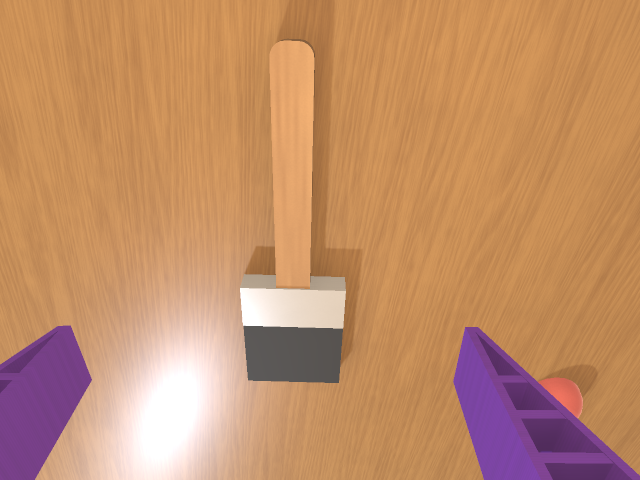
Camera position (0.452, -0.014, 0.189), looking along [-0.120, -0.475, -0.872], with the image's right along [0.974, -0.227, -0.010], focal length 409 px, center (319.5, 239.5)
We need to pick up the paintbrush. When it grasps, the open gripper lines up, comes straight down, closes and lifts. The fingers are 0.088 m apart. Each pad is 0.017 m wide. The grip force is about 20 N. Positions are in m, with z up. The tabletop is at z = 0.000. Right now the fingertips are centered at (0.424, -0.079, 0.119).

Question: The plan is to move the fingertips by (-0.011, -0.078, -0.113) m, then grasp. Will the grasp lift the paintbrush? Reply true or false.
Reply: true

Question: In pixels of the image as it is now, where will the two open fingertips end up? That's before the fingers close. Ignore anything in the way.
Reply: (235, 309) and (390, 310)

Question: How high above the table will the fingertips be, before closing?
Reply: 0.006 m

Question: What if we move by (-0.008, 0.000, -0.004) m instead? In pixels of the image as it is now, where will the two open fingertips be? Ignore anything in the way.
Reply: (60, 347) and (421, 349)

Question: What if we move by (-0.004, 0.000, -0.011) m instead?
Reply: (87, 325) and (429, 327)

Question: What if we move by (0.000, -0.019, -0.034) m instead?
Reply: (165, 319) and (433, 320)

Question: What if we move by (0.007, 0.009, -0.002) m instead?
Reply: (96, 314) and (484, 315)
